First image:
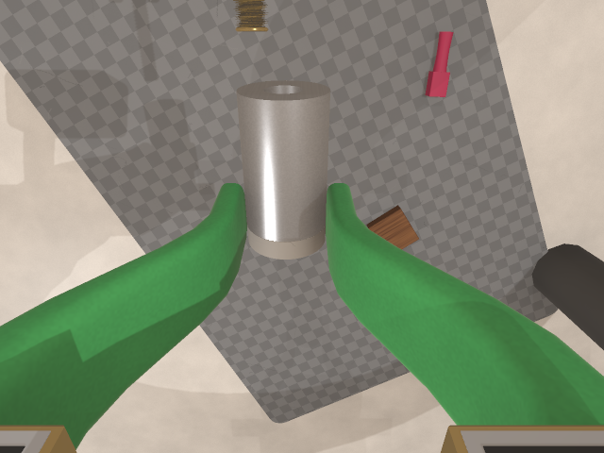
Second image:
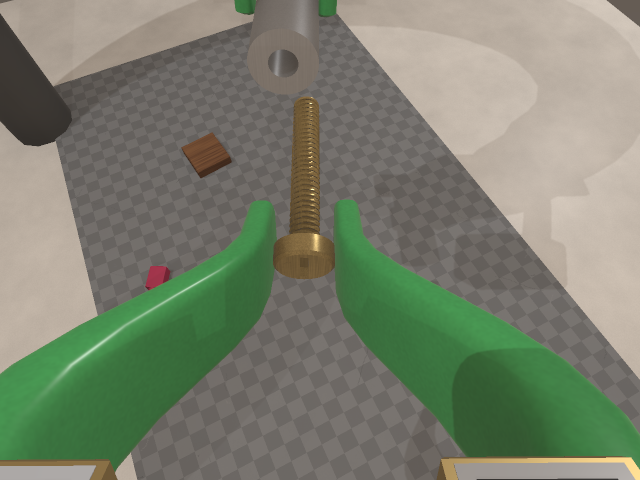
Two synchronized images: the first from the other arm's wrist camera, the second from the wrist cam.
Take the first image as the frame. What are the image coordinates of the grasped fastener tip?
(252, 31)
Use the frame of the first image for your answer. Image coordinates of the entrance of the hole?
(283, 89)
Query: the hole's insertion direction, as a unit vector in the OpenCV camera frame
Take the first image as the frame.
[0.00, 0.86, 0.51]
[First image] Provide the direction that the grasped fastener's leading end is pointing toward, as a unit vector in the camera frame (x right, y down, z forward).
[0.00, 0.90, 0.43]
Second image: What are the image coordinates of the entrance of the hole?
(283, 63)
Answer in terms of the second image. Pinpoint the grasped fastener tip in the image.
(306, 105)
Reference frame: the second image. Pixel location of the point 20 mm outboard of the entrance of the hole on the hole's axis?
(280, 104)
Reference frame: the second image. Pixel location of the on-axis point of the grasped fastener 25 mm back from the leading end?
(305, 169)
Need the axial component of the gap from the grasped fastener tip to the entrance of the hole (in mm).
12
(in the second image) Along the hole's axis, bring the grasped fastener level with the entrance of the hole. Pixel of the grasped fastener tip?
(306, 82)
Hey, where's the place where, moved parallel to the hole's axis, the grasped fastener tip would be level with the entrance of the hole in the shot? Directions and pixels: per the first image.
(255, 84)
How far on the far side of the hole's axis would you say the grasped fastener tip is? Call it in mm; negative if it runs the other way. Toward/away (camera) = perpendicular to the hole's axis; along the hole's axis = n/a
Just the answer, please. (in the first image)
7
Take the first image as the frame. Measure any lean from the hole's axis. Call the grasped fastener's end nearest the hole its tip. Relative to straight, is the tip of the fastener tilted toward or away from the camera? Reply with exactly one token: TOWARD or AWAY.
TOWARD
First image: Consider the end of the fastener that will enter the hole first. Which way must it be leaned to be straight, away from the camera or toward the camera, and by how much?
Away from the camera, 5°
